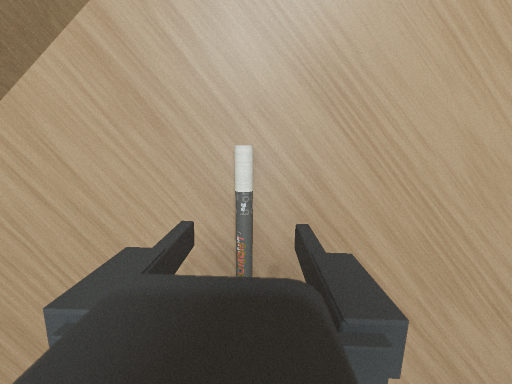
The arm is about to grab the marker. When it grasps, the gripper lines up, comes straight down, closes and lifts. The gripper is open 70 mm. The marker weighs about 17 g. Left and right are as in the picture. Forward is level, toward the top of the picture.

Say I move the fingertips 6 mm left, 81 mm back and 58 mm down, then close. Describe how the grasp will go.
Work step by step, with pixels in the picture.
Open fingertips: [208, 289] and [277, 291]
Their height above the table: 4 mm
Way in: clear.
The fingers overlap it by 13 mm from their tips.
Width at the pads: 15 mm
Once gripped, the pads press on it head-on.
Weight: about 17 g
Center of mass: [244, 221], 68 mm horizontally from the middle of where it's gripped
The pads can hold that.
Answer: It's held firmly, and lifts cleanly.
